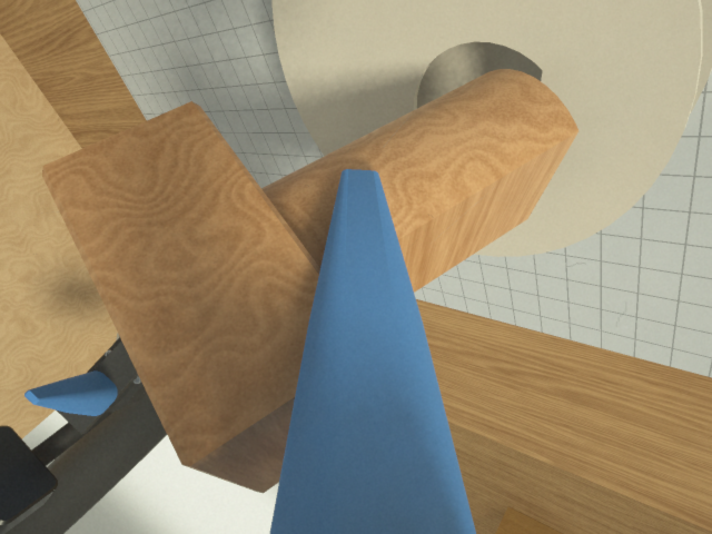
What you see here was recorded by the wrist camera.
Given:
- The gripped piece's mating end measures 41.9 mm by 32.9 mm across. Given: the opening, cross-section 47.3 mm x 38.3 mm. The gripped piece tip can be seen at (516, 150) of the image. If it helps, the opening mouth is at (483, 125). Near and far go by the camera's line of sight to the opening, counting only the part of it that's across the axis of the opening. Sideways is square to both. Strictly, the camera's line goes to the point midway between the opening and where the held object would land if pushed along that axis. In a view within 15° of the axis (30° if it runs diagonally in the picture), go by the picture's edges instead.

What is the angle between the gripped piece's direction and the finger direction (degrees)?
56
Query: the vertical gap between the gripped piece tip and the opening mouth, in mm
12.7
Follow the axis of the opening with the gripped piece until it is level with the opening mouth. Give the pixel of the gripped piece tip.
(535, 127)
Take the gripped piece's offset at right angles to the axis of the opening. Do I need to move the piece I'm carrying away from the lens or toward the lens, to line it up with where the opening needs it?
I need to move it away from the lens.
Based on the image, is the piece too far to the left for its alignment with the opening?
No
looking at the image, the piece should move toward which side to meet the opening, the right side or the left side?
the left side
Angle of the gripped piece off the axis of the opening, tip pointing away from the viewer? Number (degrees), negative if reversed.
-14
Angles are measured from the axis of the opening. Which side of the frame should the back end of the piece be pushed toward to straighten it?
Right
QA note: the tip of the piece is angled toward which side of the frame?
Right
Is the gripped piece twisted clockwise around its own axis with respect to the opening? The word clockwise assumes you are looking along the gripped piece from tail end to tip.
Yes
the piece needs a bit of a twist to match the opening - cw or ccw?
ccw
